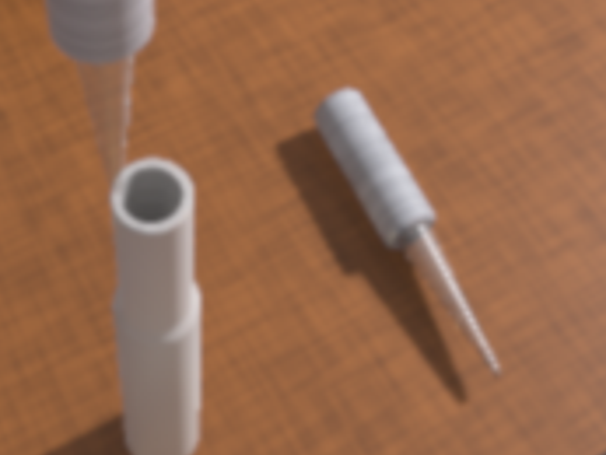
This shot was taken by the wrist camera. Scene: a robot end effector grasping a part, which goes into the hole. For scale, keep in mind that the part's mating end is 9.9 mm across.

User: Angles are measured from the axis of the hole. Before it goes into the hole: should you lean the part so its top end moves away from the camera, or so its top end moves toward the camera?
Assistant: toward
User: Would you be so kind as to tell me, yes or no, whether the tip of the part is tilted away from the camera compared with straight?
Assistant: No
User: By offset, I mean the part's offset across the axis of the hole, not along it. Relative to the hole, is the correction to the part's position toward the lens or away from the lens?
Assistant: Away from the lens
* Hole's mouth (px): (151, 194)
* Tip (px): (115, 190)
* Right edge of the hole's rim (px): (183, 192)
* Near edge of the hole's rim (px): (153, 224)
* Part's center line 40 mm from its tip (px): (102, 37)
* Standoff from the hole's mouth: 17 mm
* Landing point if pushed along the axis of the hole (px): (119, 237)
